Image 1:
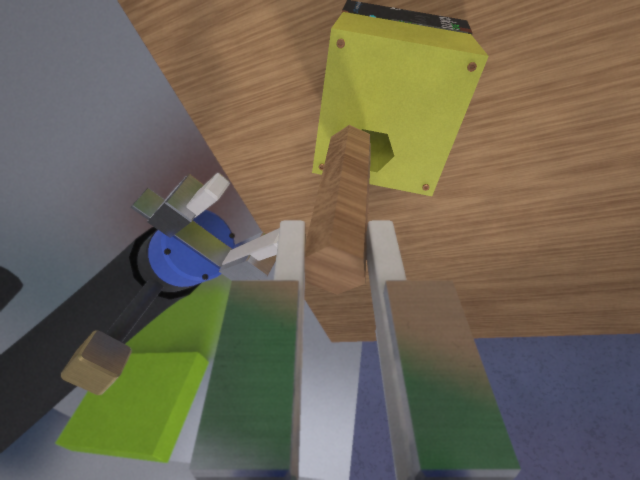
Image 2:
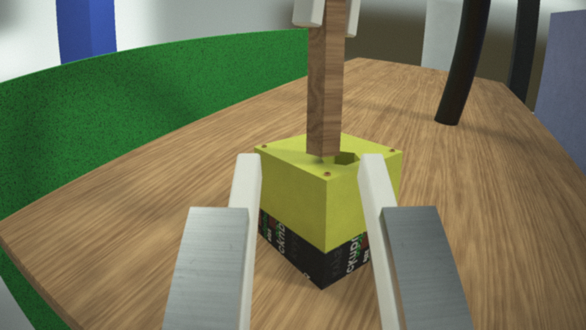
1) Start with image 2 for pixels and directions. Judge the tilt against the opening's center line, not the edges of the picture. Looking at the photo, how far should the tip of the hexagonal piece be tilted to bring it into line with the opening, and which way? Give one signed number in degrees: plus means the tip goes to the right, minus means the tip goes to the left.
2°
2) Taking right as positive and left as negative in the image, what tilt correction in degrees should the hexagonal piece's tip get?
2°
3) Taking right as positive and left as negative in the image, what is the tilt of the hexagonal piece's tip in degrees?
-2°
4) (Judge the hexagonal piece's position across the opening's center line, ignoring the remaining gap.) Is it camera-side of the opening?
Yes.
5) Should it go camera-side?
No.
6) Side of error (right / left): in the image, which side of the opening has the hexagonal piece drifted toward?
Left
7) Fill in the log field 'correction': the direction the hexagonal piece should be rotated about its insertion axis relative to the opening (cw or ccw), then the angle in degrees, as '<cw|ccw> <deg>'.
ccw 15
